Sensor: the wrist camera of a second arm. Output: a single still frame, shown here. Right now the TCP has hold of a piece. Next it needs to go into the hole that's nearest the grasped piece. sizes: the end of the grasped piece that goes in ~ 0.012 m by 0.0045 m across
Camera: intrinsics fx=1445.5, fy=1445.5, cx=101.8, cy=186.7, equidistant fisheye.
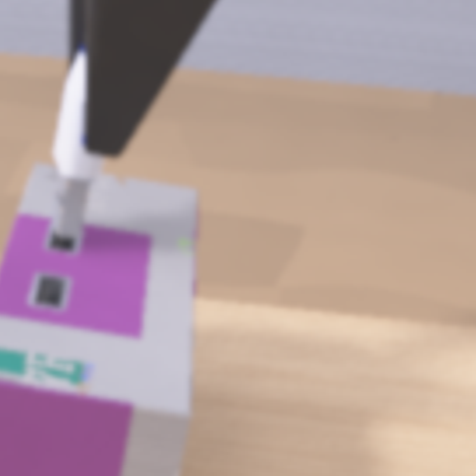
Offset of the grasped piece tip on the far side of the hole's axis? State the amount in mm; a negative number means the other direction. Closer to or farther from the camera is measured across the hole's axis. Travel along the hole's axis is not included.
0
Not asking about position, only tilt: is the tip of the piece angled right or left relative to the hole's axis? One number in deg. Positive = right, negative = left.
-2
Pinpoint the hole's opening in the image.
(63, 237)
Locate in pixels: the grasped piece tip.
(64, 226)
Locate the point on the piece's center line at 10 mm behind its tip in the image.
(74, 177)
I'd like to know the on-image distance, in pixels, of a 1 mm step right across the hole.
5.2
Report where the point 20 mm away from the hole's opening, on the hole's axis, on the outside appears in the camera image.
(78, 140)
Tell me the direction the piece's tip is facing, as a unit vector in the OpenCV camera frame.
[-0.19, 0.94, 0.29]
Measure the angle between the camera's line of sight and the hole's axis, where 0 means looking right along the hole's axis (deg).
67
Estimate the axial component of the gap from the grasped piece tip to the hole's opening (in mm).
2
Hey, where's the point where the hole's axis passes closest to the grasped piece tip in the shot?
(65, 226)
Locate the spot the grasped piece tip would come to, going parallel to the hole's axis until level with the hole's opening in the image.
(63, 237)
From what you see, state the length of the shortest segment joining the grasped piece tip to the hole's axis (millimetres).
0
